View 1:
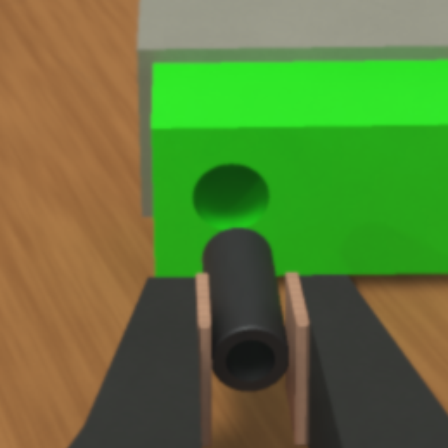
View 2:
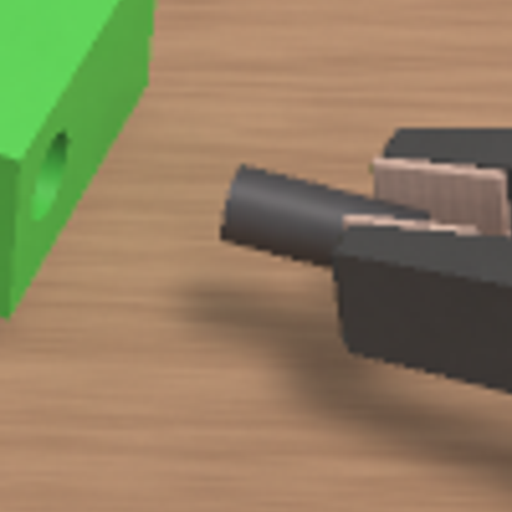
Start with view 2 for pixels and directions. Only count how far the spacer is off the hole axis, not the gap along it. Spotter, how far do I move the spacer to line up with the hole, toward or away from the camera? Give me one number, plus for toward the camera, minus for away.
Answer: -3 mm
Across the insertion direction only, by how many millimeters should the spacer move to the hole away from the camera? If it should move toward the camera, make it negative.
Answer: +3 mm
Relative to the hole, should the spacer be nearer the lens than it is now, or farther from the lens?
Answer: Farther
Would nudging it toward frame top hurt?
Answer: Yes
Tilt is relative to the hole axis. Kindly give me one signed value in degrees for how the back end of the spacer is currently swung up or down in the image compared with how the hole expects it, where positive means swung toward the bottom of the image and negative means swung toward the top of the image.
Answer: -2°
